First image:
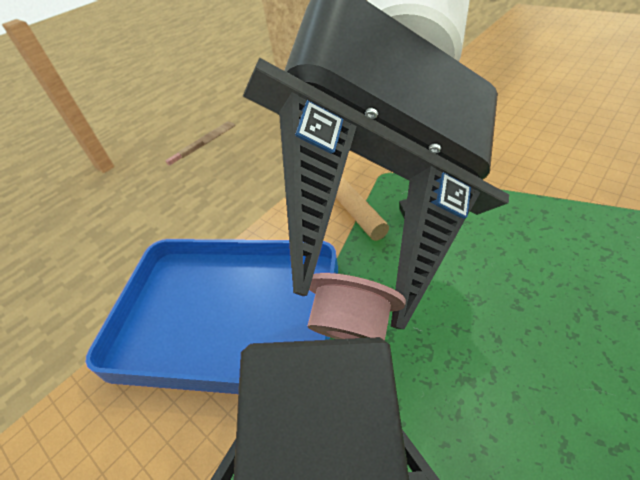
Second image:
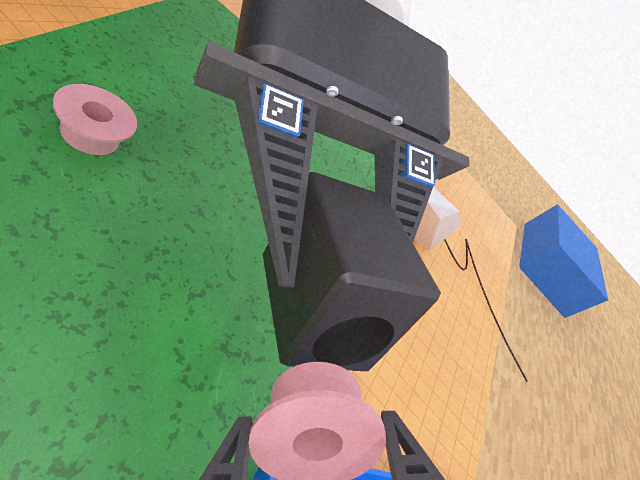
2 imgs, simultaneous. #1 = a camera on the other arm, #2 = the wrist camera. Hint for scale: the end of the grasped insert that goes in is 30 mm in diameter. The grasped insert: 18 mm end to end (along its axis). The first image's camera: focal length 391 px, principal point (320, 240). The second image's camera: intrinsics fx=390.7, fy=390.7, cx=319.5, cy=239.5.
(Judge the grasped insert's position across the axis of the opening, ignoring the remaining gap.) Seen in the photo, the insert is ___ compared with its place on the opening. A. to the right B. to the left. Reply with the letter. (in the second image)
B
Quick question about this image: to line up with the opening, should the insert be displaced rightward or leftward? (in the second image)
It should be displaced rightward.
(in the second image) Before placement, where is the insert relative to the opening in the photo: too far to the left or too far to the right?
It's too far to the left.
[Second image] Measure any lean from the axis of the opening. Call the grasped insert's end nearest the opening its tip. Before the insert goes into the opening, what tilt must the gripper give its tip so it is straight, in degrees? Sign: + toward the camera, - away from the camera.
+17.9°
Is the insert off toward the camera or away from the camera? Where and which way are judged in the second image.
away from the camera
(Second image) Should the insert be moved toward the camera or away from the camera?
toward the camera
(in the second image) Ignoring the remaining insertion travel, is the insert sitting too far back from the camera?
Yes.
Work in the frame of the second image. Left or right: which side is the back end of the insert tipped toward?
Left
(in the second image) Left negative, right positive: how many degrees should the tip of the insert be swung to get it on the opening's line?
-7.3°
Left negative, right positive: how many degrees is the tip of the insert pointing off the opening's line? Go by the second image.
7.3°
